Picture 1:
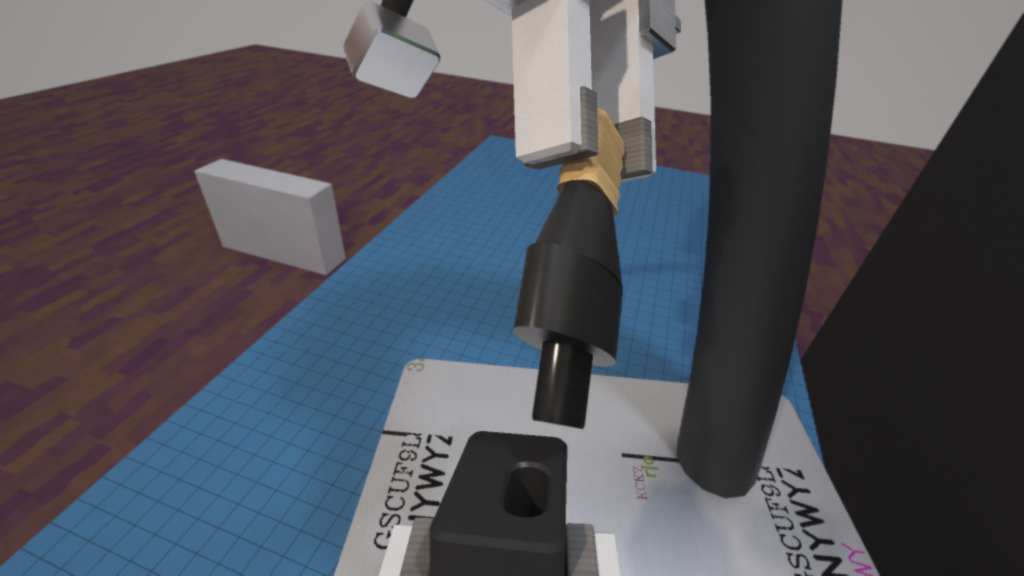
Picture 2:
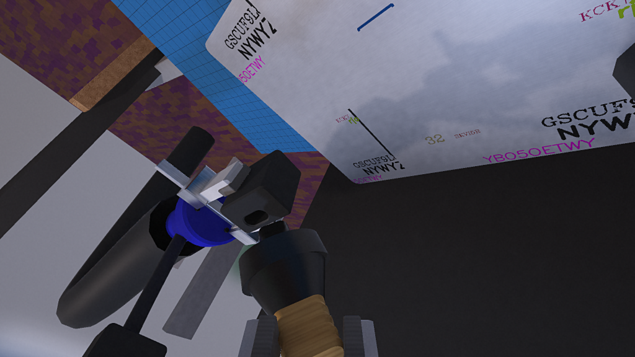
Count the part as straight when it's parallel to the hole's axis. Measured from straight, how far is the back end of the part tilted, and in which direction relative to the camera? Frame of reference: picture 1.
28°, away from the camera

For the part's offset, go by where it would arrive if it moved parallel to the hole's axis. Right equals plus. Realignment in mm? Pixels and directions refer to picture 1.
-8 mm

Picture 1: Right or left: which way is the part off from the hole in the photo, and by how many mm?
Right, 8 mm

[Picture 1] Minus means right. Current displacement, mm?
-8 mm

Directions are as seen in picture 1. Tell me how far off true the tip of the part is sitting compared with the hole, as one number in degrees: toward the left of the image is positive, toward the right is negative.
6°

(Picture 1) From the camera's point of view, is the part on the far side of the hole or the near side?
The far side
